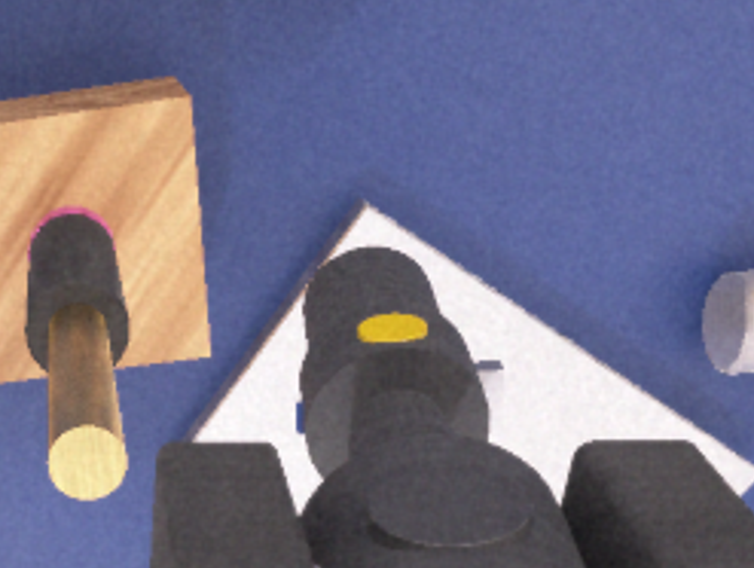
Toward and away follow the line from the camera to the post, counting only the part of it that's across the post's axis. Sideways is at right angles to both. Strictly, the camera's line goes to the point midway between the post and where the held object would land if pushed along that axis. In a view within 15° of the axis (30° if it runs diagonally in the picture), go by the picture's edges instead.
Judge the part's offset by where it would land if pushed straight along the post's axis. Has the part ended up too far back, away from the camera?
No

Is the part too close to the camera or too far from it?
Too close

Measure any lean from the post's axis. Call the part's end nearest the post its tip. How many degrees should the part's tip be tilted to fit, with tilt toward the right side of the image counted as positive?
-8°

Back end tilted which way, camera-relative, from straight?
Away from the camera.

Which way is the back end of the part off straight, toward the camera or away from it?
Away from the camera, by 5°.

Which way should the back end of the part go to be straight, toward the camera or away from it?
Toward the camera, by 5°.

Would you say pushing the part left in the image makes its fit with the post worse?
No

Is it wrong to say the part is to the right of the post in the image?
No

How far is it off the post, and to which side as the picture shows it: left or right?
33.5 mm to the right
